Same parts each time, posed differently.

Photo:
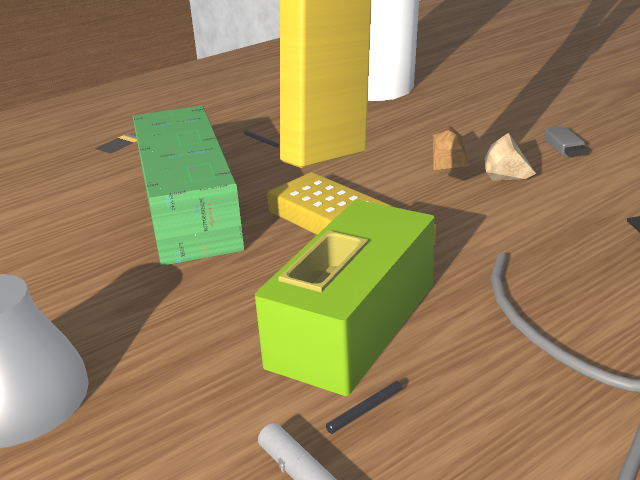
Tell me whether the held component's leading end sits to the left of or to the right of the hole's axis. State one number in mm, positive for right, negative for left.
2.5
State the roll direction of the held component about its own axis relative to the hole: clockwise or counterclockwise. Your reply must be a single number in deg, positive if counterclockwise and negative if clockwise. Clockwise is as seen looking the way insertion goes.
-18
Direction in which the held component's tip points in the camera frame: [-0.02, 0.92, 0.38]
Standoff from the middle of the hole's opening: 58.8 mm

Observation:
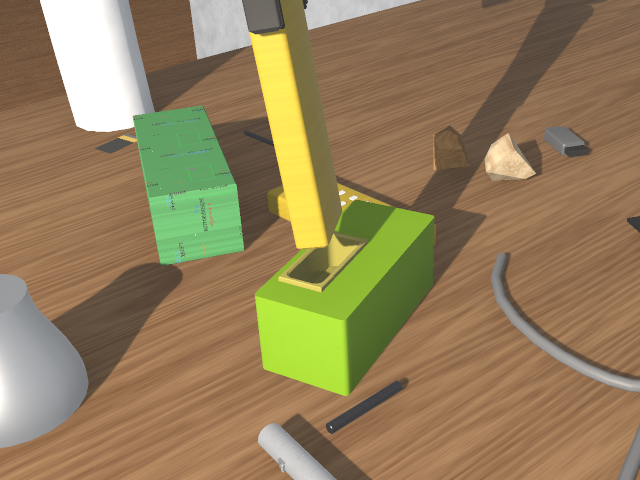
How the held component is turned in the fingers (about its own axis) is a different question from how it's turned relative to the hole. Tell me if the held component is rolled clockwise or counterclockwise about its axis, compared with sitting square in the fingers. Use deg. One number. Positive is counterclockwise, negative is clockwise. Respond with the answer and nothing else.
0
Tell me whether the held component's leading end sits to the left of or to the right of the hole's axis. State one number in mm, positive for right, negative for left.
-1.3
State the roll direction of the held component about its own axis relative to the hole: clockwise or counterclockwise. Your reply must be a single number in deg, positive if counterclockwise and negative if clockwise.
19
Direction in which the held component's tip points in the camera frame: [0.18, 0.90, 0.41]
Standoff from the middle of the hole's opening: 16.1 mm

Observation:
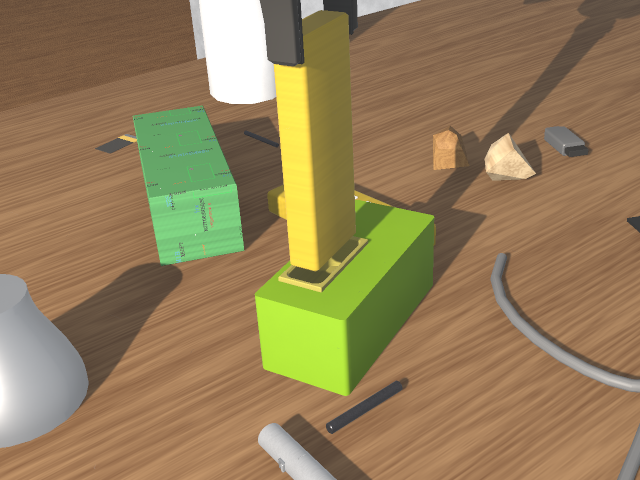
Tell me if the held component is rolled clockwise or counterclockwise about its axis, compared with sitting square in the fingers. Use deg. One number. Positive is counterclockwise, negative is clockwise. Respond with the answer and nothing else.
0
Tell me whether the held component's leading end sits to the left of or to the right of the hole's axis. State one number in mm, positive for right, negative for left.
0.0
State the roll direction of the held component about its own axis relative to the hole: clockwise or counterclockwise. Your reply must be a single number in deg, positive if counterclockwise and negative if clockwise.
0
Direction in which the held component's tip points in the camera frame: [0.05, 0.86, 0.50]
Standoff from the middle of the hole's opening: 5.0 mm

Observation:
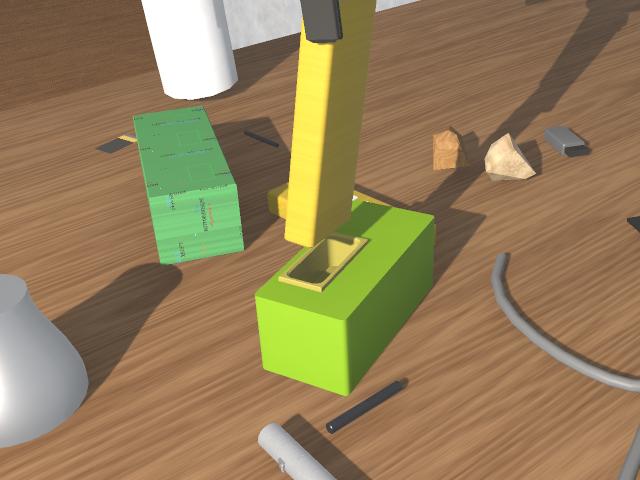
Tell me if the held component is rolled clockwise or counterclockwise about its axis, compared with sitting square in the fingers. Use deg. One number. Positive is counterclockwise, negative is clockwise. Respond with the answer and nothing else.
-11
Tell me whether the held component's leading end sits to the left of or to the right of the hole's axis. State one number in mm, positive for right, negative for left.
-2.6
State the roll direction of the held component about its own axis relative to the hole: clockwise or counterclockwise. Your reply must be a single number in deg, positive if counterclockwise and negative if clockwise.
0
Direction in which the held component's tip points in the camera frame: [-0.09, 0.89, 0.45]
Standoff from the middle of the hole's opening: 15.1 mm

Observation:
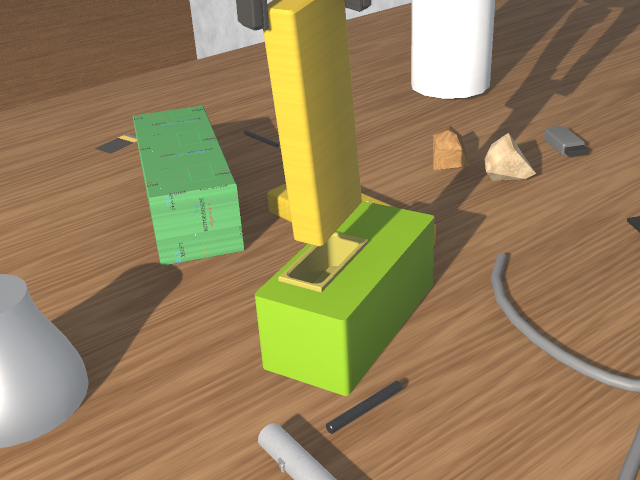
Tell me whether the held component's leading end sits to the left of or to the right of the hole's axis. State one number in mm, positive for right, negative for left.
3.4
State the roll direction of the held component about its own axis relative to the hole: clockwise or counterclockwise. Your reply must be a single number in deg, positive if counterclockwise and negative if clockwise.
-1
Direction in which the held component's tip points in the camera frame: [0.10, 0.81, 0.58]
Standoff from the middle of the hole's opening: 22.7 mm

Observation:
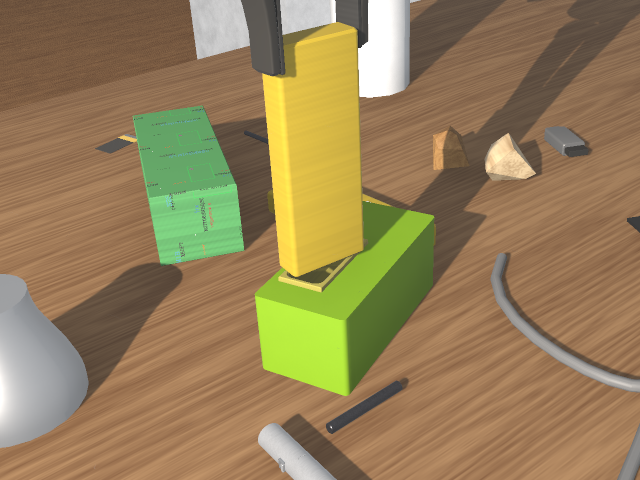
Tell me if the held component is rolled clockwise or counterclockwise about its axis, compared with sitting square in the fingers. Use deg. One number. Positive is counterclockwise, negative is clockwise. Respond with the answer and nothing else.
-10
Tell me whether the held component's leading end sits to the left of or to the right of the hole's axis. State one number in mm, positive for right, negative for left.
-1.2
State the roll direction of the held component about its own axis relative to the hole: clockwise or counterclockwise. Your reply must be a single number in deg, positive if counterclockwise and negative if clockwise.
-27
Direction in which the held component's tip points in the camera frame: [0.05, 0.86, 0.50]
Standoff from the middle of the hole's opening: 0.7 mm
